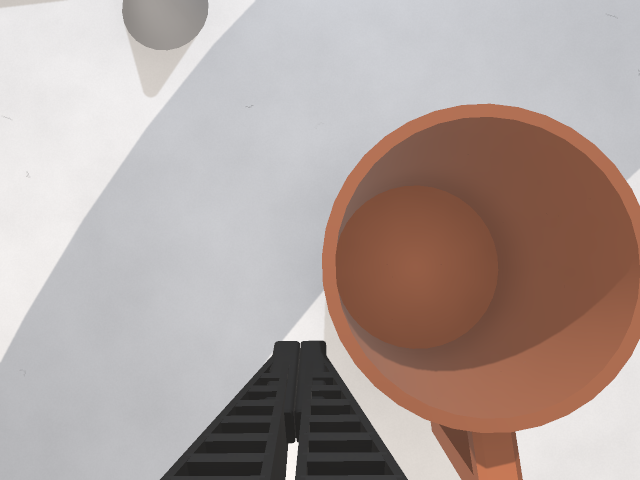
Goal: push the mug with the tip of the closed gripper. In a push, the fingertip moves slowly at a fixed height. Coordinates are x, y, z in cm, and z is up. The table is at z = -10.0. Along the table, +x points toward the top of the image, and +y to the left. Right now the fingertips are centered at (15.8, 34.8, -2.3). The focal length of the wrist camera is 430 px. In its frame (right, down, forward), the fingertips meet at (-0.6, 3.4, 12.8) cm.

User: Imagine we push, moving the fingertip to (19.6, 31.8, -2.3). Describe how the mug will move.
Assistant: It slides, and turns clockwise by about 30° (seen from above).

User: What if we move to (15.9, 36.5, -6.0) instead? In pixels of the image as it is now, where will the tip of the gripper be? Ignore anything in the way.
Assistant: (262, 331)

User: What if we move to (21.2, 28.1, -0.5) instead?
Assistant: (552, 156)

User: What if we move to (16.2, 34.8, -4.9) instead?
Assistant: (306, 327)

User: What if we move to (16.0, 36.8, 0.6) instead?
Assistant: (205, 368)

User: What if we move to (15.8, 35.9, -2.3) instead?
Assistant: (262, 355)

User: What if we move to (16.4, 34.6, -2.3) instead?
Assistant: (305, 332)

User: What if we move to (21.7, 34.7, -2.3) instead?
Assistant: (303, 157)
